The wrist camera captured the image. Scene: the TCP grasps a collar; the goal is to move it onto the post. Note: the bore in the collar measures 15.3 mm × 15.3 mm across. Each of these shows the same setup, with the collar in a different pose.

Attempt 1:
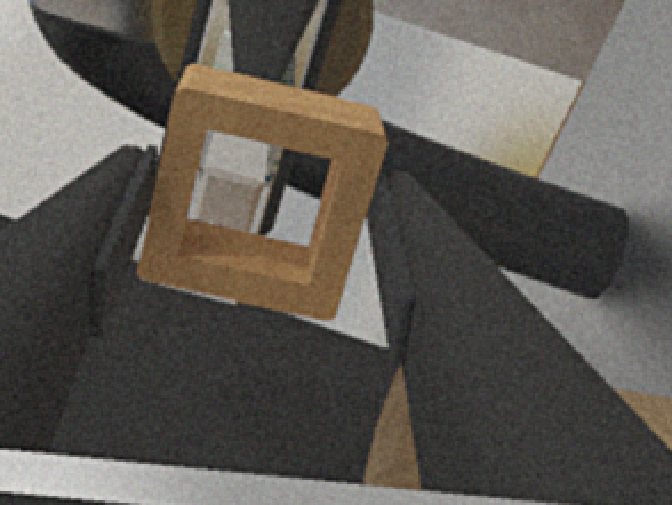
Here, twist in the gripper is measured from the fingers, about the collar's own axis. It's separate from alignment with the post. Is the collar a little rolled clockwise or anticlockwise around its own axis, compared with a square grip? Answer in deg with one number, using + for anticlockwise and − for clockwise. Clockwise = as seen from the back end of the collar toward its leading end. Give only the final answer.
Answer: -8.0
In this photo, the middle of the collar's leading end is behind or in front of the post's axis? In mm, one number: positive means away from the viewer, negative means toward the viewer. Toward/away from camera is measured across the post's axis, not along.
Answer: -8
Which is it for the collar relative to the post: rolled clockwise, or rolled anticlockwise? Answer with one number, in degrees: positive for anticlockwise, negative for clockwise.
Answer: 2.1
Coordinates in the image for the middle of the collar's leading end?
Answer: (262, 175)

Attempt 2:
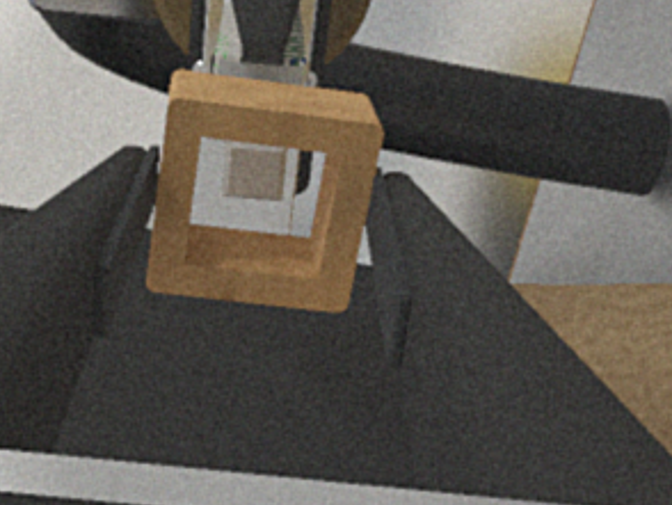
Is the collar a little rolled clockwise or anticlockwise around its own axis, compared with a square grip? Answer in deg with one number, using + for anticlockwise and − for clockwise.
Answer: -3.4
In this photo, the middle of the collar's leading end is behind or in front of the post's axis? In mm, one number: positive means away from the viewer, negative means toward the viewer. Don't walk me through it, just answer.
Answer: -4
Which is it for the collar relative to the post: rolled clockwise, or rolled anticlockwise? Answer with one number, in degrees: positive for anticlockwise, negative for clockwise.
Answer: -3.4
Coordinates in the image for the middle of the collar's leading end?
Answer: (258, 173)

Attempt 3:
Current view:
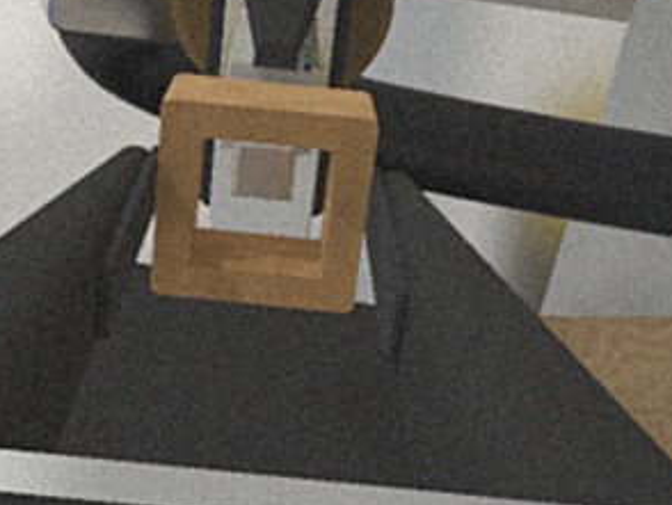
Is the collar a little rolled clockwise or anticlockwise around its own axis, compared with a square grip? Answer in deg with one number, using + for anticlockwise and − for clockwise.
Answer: 0.0
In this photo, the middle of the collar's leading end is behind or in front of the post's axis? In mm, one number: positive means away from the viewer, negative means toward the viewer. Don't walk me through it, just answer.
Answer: -2
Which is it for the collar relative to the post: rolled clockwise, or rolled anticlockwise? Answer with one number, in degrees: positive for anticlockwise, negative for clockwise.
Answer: 0.0
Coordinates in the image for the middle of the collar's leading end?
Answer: (264, 175)
